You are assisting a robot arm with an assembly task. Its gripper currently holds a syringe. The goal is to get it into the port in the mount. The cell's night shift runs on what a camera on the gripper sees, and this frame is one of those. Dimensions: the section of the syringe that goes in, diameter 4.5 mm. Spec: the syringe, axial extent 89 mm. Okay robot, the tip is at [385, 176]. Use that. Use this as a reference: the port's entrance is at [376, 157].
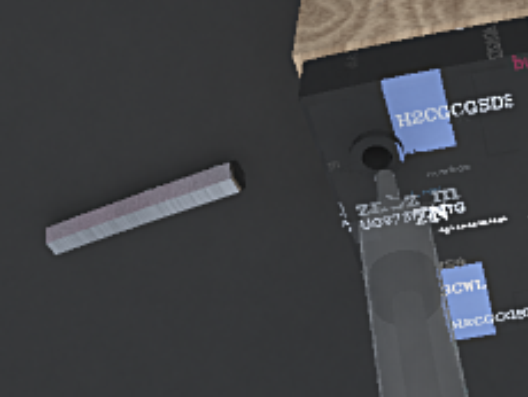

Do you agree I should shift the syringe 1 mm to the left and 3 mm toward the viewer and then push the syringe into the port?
Not yet. Swing the syringe's back end 5° to the left, pivoting on its tip. Then make that move, and slide it straight in.
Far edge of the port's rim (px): [377, 169]
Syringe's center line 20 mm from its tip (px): [397, 249]
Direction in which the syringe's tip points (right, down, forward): [-0.11, -0.73, 0.68]
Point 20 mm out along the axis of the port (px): [377, 229]
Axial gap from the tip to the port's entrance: 2 mm
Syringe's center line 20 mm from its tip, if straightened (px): [386, 249]
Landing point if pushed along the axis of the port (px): [384, 170]
